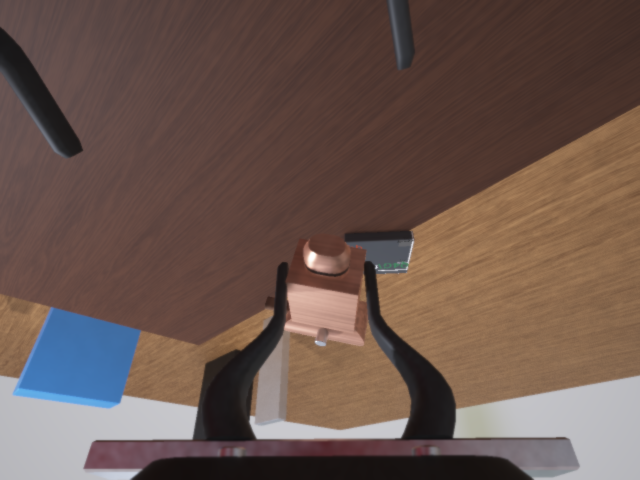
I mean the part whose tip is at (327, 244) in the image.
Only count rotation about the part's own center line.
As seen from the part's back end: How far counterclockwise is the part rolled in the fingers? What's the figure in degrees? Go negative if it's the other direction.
13
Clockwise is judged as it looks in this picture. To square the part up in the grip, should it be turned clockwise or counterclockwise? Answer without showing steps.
counterclockwise
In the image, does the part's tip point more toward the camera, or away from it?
toward
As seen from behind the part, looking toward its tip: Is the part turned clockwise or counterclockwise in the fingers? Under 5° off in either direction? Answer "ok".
counterclockwise
